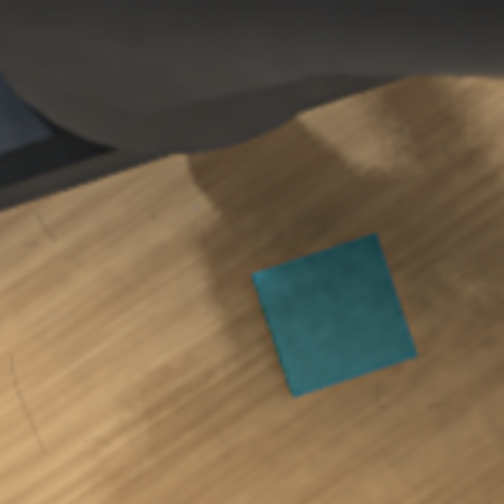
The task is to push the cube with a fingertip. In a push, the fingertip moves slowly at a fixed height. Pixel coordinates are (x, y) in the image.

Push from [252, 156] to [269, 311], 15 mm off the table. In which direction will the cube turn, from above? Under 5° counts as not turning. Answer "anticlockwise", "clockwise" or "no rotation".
anticlockwise
